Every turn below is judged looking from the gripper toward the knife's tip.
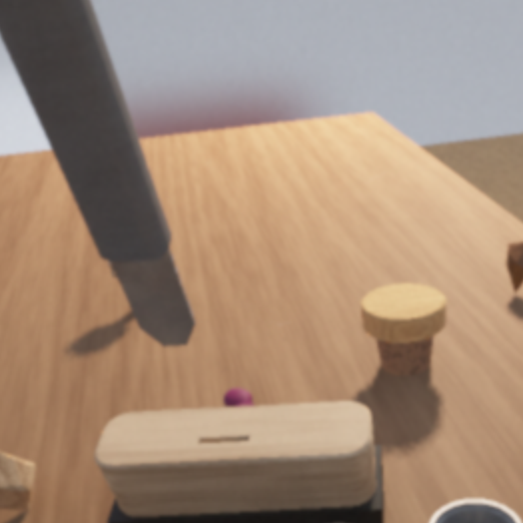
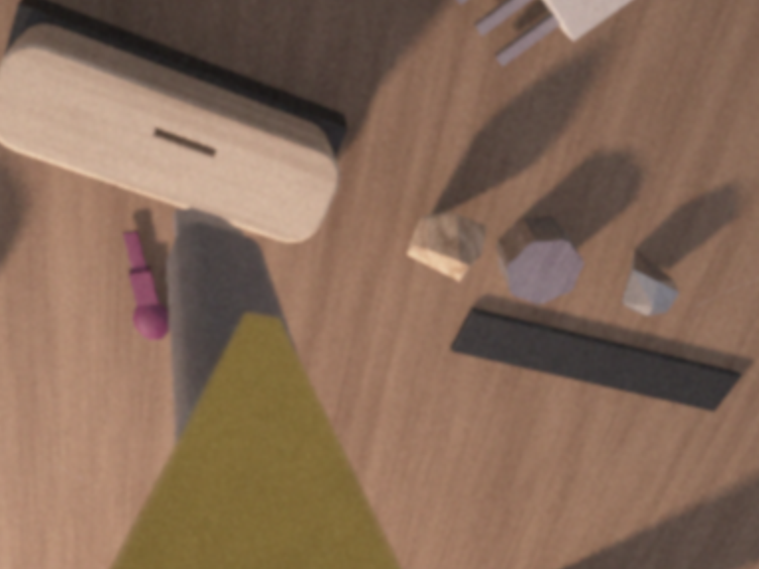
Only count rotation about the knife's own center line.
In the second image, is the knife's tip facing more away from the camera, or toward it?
Away
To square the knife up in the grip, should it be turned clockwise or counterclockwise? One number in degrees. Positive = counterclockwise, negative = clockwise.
9.5
